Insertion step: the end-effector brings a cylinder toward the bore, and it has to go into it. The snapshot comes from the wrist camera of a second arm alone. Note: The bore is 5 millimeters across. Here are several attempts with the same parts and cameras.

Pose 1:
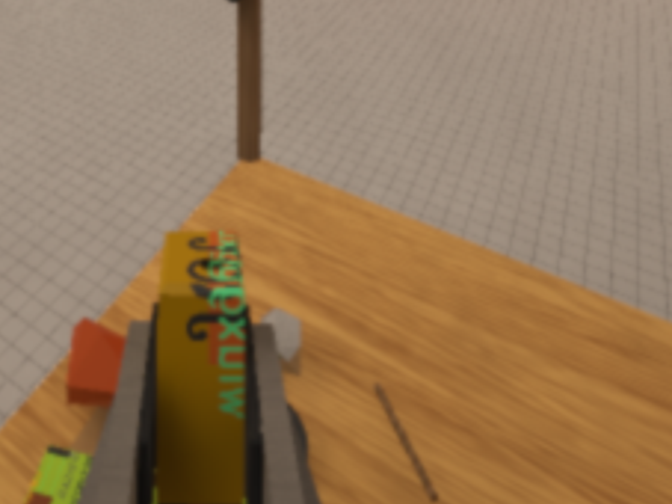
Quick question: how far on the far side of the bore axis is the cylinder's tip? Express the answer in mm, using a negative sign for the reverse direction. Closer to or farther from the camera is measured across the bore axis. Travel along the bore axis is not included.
-4.5
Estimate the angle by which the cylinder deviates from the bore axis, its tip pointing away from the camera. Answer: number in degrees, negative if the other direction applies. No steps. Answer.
0.0
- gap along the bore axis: 22.8 mm

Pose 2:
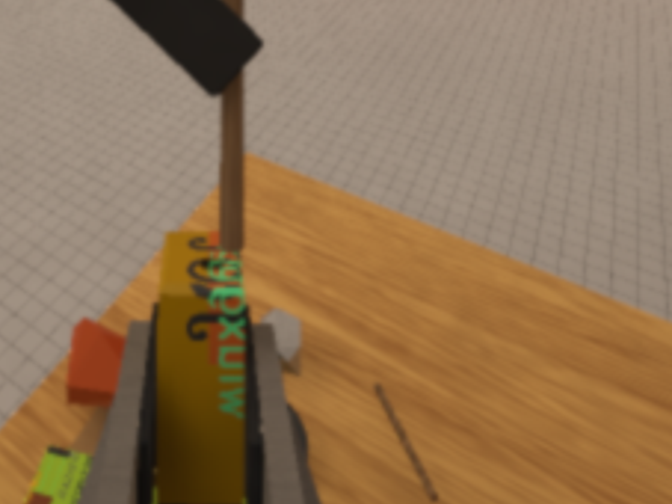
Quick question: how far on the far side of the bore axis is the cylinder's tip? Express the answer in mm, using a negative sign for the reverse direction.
-3.1
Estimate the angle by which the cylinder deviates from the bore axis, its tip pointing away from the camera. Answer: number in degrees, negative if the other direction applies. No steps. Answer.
-0.2
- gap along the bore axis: 5.1 mm

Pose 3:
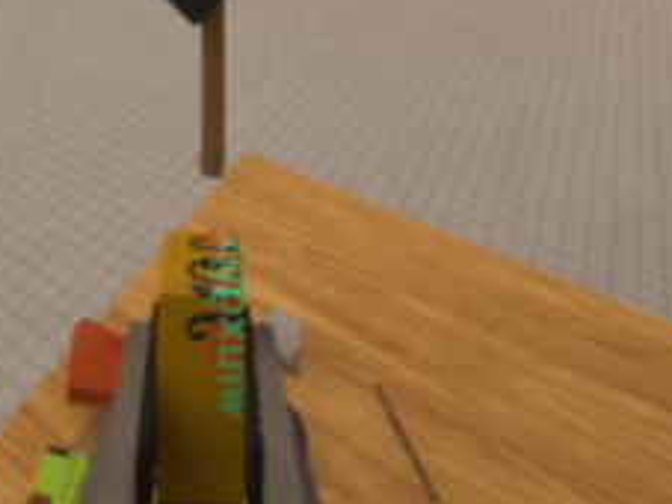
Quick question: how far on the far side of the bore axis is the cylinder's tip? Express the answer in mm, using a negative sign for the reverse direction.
0.0
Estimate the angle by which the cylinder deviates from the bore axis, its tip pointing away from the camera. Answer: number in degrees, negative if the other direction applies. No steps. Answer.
0.0
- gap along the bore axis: 17.7 mm

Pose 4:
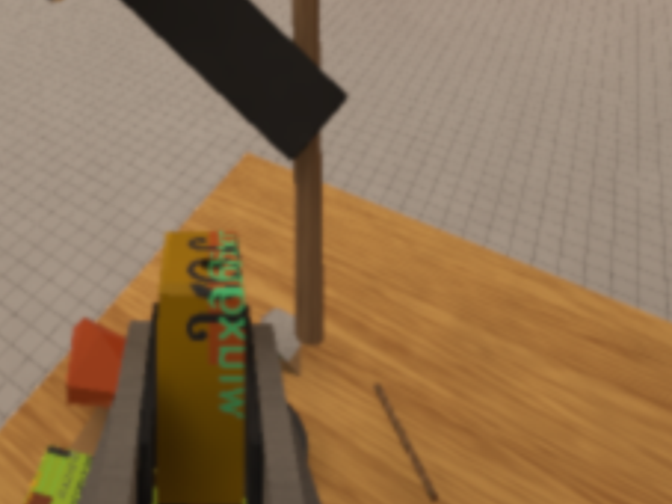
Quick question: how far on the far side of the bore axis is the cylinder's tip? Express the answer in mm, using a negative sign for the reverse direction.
-19.2
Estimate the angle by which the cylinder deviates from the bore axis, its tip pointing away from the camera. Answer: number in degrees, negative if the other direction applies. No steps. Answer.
-2.6
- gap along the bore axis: 0.3 mm

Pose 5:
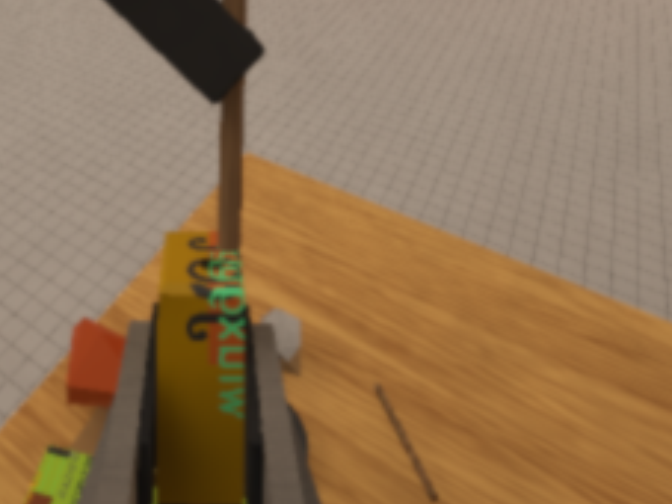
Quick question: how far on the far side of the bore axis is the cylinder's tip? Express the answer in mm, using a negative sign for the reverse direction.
-0.9
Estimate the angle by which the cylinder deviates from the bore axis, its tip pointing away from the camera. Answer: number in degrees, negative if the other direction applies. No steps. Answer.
4.3
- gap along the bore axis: 4.3 mm

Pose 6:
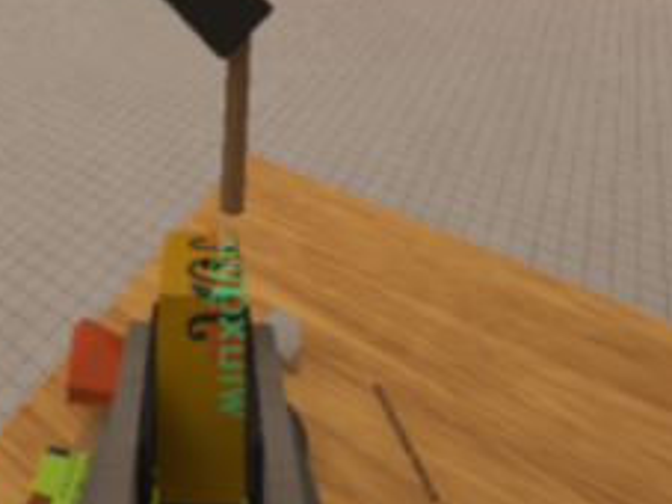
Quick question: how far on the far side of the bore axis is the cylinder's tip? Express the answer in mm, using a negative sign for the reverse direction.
-1.9
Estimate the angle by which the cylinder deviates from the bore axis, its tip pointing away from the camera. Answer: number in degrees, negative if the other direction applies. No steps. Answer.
-1.3
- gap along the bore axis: 11.5 mm

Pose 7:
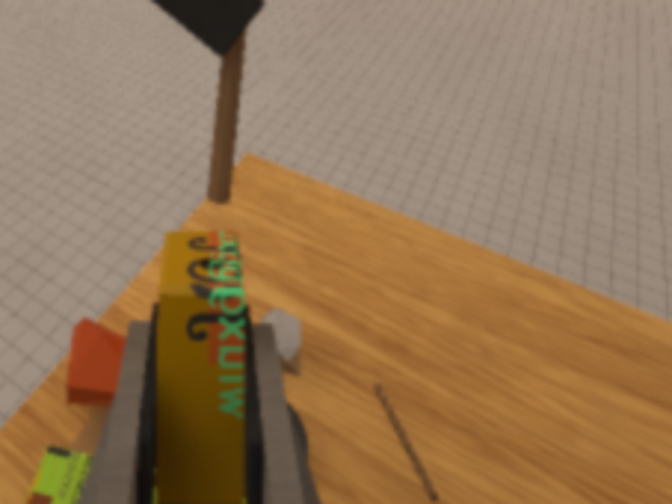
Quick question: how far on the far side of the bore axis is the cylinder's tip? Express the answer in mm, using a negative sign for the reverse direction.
1.7
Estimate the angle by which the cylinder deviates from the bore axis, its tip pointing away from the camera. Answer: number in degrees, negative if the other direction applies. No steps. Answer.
-1.4
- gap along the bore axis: 11.9 mm

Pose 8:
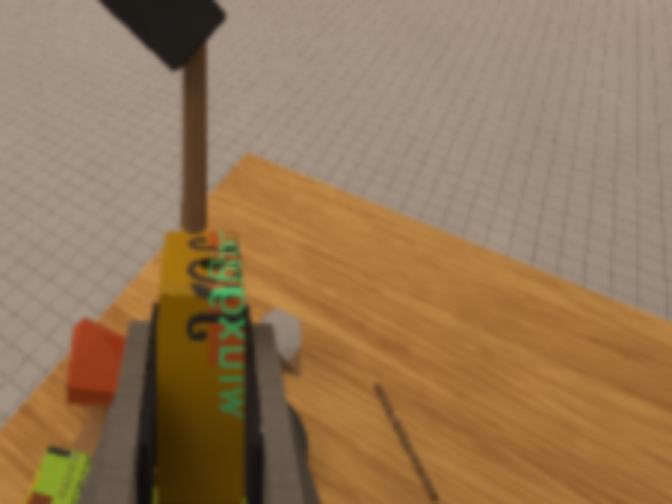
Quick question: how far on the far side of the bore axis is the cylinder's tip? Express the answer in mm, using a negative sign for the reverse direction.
-8.1
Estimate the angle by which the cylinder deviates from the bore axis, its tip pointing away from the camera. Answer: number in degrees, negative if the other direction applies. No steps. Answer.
0.0
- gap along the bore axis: 11.2 mm
